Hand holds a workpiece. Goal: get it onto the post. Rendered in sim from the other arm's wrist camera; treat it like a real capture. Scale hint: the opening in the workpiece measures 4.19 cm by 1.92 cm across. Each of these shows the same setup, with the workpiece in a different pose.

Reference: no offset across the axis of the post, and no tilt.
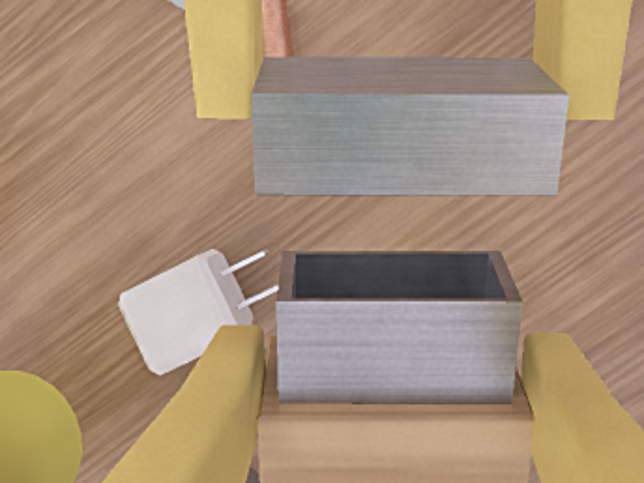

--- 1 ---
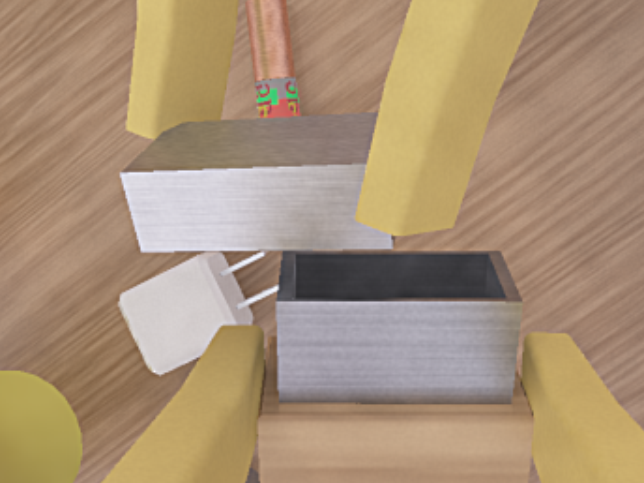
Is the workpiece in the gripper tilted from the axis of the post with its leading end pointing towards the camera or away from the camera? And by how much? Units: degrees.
3 degrees away
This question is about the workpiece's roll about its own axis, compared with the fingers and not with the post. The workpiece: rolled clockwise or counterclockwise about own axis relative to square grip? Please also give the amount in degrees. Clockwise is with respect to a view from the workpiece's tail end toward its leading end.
29 degrees counterclockwise

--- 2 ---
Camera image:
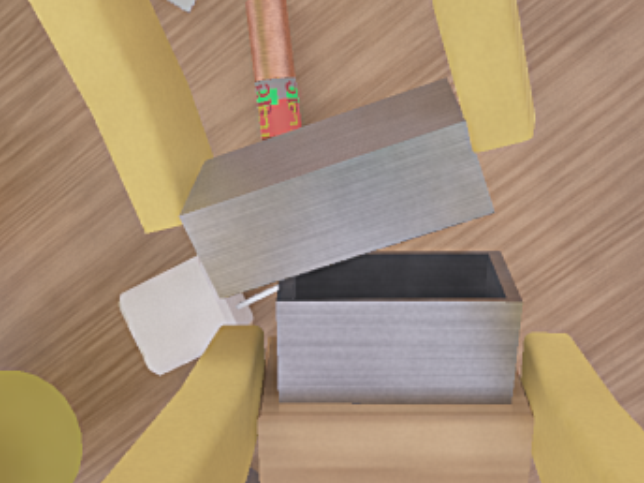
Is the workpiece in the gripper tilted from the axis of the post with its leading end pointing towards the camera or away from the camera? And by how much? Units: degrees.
2 degrees away
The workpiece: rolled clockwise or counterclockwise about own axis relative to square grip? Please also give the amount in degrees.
12 degrees counterclockwise

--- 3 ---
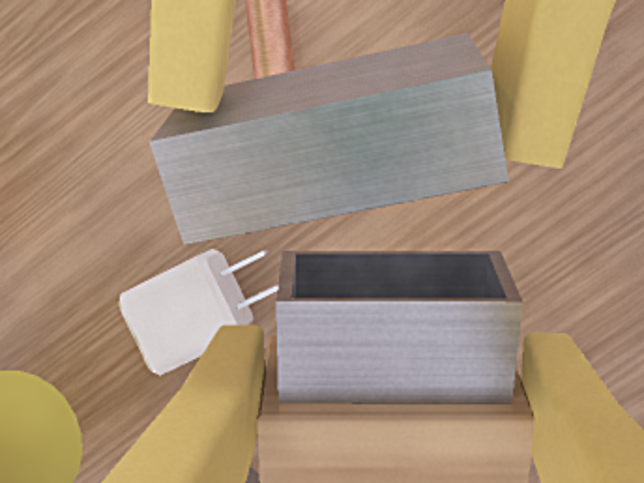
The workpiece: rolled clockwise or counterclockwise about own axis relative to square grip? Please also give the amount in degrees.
4 degrees clockwise
